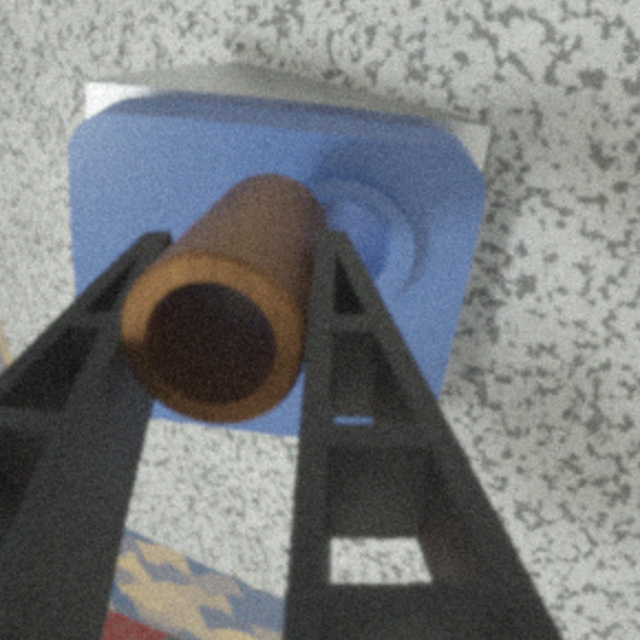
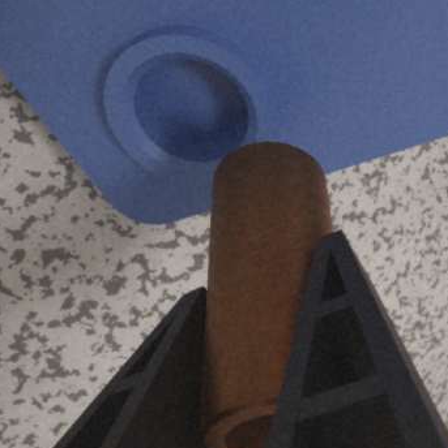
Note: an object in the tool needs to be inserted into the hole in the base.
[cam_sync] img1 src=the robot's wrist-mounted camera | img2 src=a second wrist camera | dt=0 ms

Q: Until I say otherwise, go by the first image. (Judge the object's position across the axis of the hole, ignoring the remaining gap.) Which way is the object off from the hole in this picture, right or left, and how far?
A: Left, 15.1 mm
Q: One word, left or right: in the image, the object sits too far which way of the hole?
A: left
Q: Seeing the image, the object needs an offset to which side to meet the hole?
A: The right
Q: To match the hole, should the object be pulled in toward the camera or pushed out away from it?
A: Pushed out
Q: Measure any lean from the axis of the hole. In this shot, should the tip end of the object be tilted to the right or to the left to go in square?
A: It should be tilted to the left.
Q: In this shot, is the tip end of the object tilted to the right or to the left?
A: It's tilted to the right.
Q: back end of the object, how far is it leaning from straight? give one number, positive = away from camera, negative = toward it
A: -8°
